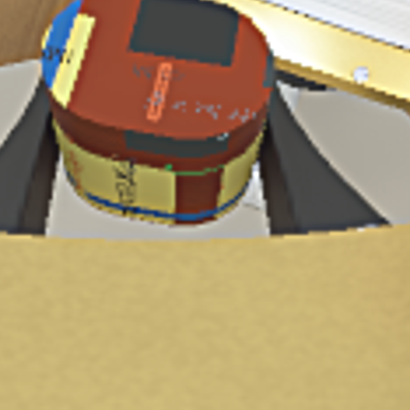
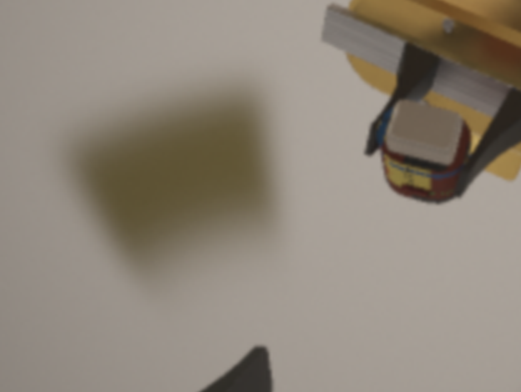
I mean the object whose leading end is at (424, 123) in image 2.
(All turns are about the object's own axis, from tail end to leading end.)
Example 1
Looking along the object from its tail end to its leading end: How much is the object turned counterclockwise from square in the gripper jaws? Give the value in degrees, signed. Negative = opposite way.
-11.6
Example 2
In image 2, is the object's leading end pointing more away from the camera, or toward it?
toward
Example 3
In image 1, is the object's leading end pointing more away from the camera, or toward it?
away
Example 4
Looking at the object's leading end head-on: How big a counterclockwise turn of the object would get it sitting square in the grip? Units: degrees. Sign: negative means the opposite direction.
-11.6
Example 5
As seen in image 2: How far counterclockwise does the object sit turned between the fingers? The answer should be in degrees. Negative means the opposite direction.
+11.6
